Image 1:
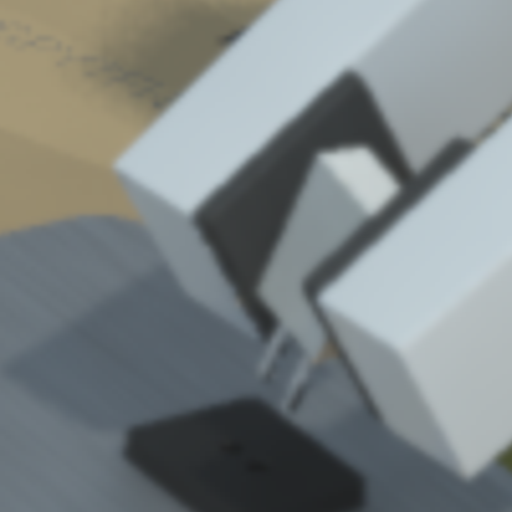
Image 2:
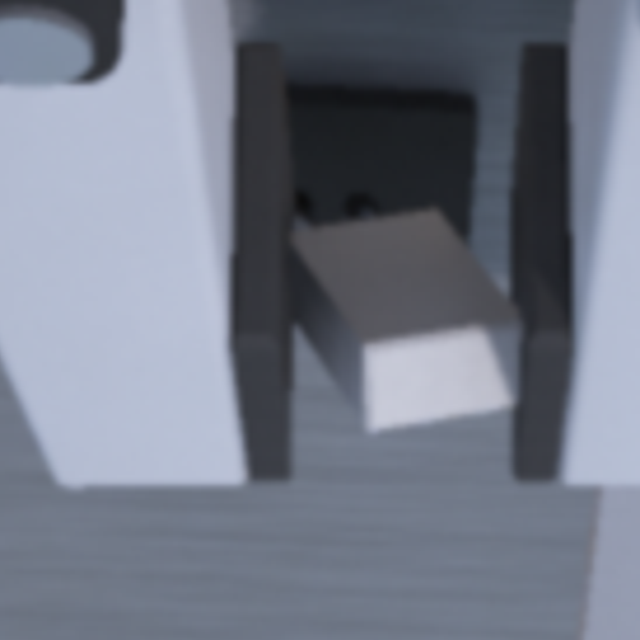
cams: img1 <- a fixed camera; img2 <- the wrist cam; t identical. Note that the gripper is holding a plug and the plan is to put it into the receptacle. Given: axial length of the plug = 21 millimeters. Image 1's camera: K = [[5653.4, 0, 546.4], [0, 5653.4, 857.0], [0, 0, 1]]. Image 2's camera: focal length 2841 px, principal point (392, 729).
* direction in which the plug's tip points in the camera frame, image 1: [-0.37, 0.70, 0.61]
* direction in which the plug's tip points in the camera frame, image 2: [-0.30, -0.53, 0.80]
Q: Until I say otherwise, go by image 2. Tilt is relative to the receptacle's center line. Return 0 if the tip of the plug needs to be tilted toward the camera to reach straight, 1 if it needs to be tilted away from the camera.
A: 0
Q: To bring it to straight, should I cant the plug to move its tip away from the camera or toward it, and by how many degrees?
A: Tip toward the camera, 9.3°
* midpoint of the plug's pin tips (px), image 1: (277, 390)
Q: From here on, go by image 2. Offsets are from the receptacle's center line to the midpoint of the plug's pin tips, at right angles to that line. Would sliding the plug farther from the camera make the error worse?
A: No
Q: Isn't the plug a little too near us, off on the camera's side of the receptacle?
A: Yes
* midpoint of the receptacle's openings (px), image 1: (245, 455)
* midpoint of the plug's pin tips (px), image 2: (325, 210)
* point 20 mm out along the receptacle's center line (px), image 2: (320, 423)
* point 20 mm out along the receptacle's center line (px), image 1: (258, 220)
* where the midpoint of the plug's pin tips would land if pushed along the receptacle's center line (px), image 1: (274, 446)
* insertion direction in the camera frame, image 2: [0.00, -0.67, 0.74]
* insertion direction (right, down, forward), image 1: [-0.08, 0.84, 0.54]
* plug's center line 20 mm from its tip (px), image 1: (369, 189)
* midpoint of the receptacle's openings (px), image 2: (327, 208)
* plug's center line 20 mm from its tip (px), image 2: (443, 372)
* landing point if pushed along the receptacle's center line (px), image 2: (326, 162)
